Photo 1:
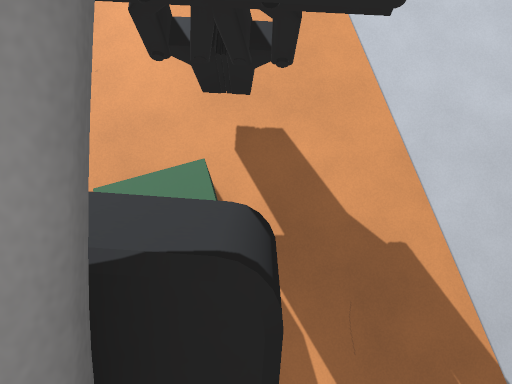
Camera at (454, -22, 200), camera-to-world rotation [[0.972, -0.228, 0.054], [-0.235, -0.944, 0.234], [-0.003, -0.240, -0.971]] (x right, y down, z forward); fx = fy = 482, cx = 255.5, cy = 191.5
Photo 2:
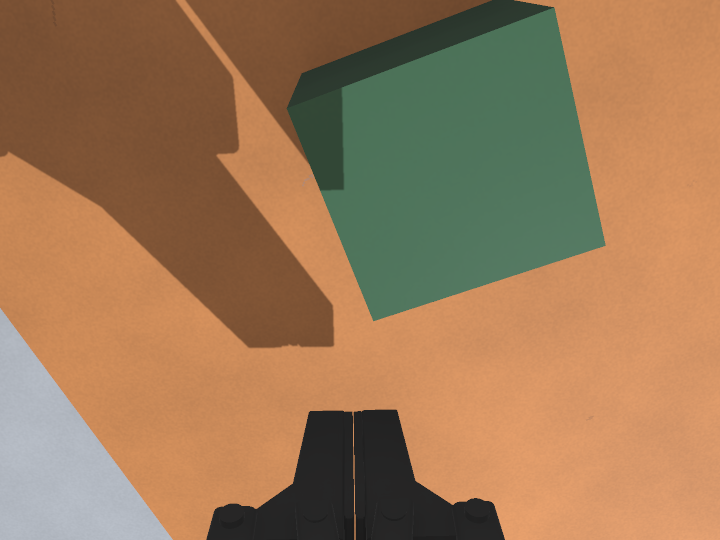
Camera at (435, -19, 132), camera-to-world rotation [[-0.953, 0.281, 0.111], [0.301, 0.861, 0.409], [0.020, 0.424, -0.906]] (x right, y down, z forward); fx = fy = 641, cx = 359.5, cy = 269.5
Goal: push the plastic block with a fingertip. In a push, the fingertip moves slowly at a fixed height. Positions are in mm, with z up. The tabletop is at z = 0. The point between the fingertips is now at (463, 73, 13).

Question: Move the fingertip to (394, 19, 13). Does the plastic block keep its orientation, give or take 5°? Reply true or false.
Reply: false

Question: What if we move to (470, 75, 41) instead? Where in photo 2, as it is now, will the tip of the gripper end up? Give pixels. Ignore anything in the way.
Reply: (323, 538)

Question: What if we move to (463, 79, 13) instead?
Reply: (361, 449)

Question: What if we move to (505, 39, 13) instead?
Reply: (123, 356)

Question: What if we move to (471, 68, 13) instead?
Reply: (313, 420)
